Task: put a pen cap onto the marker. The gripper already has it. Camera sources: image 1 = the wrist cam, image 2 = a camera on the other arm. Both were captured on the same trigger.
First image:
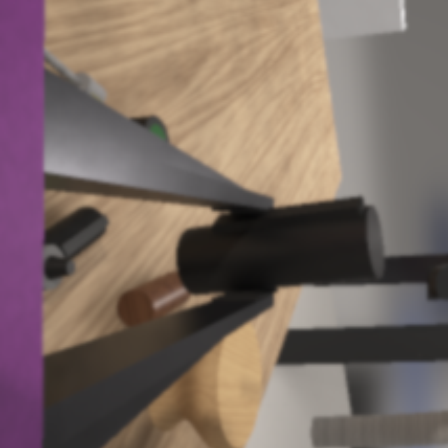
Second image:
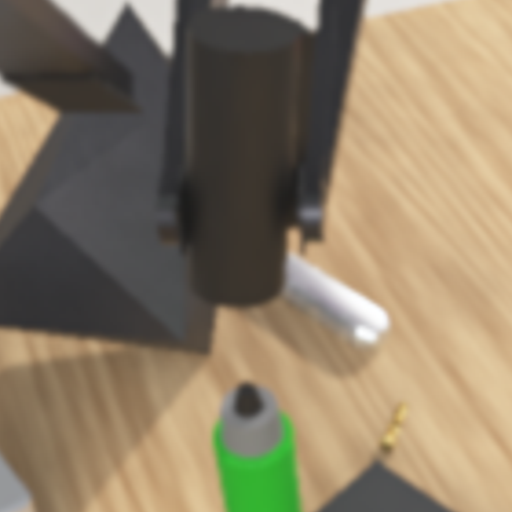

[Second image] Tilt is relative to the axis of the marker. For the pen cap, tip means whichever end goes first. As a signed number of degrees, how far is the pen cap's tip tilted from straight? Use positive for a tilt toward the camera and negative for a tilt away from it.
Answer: +7°
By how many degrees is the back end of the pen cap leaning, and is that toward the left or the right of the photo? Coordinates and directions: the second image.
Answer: 8°, toward the right.
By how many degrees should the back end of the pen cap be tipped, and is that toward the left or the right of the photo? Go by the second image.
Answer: 8°, toward the left.
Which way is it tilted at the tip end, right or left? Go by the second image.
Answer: left
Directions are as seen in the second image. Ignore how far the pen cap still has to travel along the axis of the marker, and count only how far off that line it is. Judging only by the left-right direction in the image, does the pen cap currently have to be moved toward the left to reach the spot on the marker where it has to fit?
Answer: Yes
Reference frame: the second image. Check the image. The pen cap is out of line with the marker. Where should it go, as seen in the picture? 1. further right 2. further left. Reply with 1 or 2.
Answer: 2
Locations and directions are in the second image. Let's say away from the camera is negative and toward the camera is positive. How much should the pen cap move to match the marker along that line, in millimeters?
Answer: -3 mm
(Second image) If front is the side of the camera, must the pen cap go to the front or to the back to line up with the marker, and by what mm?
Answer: To the back, 3 mm.
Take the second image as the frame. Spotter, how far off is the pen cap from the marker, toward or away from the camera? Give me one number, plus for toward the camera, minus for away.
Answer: +3 mm
